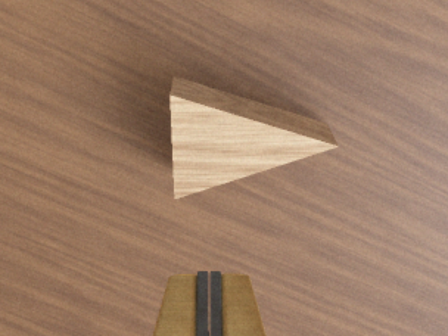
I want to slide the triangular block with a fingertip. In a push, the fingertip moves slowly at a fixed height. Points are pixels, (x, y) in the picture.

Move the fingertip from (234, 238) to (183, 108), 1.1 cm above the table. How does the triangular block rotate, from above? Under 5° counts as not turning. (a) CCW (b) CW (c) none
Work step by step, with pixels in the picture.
In the picture, it goes mostly up.
The center of mass is at (227, 136).
The push's line passes left of the center of mass.
Pushing up, left of the center of mass, turns it clockwise.
Answer: b
